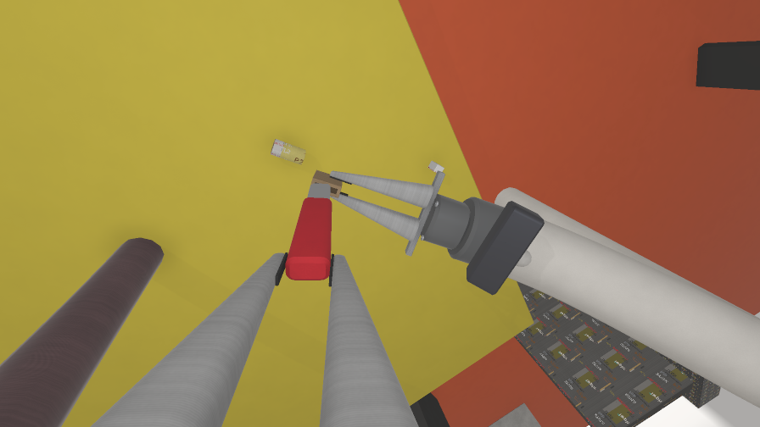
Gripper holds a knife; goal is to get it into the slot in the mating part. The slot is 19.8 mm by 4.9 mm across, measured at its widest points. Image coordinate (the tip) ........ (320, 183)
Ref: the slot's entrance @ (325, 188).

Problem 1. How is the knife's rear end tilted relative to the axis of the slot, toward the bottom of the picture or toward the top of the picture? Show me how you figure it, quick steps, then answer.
Tip at (320, 183)
50 mm back along its center line: (317, 204)
If it were straight, that would be at (314, 201)
The difference has a component of 3.2 px toward the bottom of the picture
At about 1.4 px/mm, that's 3.2 / 1.4 = 2.3 mm
Its rear end leans asin(2.3 / 50) = 3° that way, so its tip points toward the top of the picture
Answer: Down
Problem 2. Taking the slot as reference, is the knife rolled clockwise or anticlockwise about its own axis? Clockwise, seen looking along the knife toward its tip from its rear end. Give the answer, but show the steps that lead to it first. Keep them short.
Across its tip, its midline runs from (313, 183) to (328, 184)
Matched to the slot, that would run from (313, 181) to (327, 185)
So it's rolled about 14° anticlockwise
Answer: Anticlockwise
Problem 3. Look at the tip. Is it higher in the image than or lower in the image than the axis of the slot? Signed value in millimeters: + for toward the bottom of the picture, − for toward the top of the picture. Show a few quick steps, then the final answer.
Tip at (320, 183), slot at (325, 188)
Gap along the axis ≈ 0.7 mm
Pushed straight in, it lands at (320, 183)
Its miss has a component of 4.7 px toward the top of the picture
Scale that way ≈ 1.16 px/mm
Offset = 4.7 / 1.16 = 4.1 mm
Answer: -4.1
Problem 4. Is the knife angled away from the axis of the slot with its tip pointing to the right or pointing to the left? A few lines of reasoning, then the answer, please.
Tip at (320, 183)
50 mm back along its center line: (317, 204)
If it were straight, that would be at (314, 201)
The difference has a component of 2.6 px to the right
At about 1.48 px/mm, that's 2.6 / 1.48 = 1.8 mm
Its rear end leans asin(1.8 / 50) = 2° that way, so its tip points to the left
Answer: Left
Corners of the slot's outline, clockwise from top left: (315, 182), (337, 189), (336, 194), (313, 187)
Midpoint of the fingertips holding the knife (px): (309, 257)
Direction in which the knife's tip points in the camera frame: [-0.14, -0.37, 0.92]
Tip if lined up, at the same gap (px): (325, 188)
